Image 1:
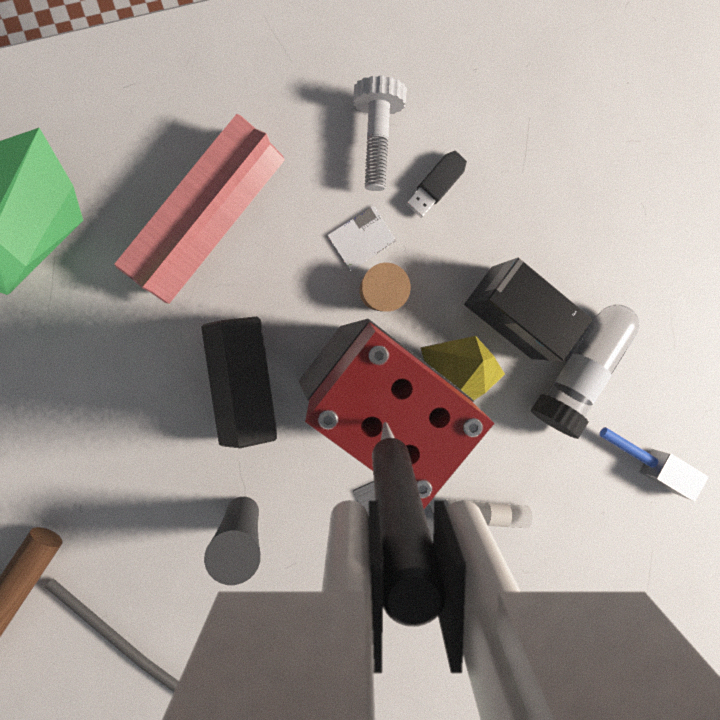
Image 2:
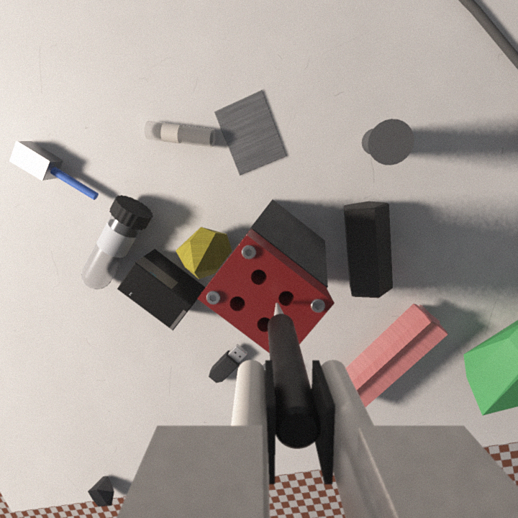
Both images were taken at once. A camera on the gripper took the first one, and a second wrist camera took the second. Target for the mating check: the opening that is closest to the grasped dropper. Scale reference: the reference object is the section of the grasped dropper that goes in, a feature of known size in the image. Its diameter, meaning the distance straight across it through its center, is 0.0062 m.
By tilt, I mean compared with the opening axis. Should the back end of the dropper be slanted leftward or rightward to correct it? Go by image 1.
It should be slanted rightward.

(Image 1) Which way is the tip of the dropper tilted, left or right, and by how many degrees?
Right, 2 degrees

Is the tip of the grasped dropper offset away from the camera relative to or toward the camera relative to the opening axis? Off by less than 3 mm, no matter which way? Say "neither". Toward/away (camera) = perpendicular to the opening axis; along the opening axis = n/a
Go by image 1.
neither
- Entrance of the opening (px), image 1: (371, 426)
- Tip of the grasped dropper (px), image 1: (385, 423)
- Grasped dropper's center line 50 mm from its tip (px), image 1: (394, 482)
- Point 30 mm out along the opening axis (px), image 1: (378, 457)
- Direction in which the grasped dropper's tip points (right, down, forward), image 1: [0.00, -0.16, 0.99]
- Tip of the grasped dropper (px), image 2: (277, 303)
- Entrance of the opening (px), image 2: (286, 298)
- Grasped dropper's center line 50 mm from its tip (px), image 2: (284, 345)
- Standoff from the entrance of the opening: 3.0 mm
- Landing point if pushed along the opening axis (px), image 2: (277, 302)
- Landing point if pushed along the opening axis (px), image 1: (384, 421)

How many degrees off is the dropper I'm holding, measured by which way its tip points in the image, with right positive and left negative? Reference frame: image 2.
-3°

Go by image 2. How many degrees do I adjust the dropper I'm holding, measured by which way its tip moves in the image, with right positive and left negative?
3°
